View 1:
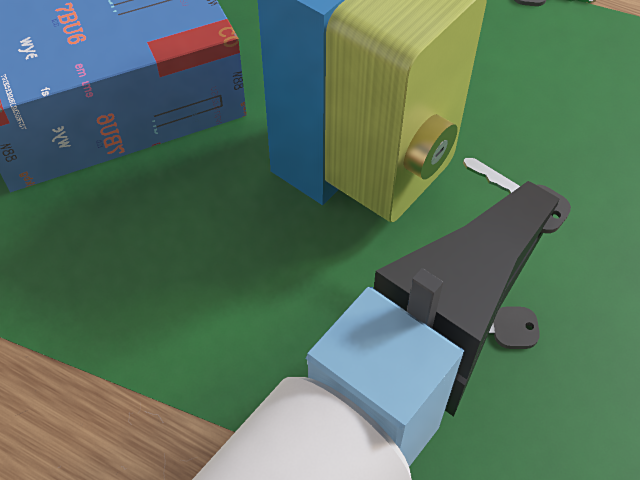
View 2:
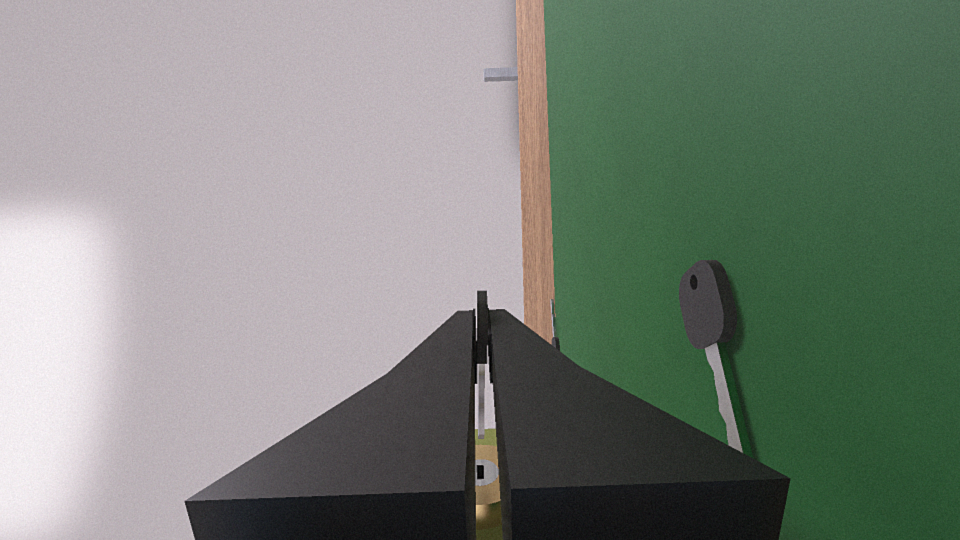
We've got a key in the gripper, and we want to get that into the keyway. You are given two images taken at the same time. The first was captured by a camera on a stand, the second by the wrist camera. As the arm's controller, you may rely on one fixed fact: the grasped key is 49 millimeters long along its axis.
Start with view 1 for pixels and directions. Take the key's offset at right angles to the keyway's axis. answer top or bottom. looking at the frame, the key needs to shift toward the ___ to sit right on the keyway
bottom
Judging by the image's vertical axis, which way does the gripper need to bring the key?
Down
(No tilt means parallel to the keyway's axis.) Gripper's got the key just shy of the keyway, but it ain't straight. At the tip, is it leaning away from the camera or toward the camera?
Toward
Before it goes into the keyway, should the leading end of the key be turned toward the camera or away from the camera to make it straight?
away
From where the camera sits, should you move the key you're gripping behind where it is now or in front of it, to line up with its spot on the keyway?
In front
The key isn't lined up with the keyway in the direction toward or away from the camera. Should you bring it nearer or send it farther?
Nearer
